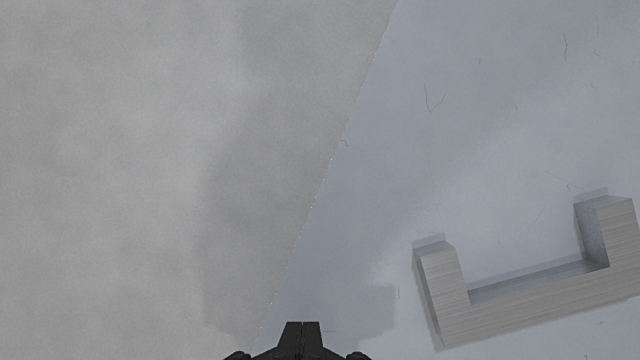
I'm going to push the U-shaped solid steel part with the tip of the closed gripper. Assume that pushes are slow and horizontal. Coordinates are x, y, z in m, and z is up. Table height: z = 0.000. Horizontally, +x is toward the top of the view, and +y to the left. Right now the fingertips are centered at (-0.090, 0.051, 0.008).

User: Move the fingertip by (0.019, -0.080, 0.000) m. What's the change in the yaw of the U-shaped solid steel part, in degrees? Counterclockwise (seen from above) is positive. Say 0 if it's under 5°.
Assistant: 0
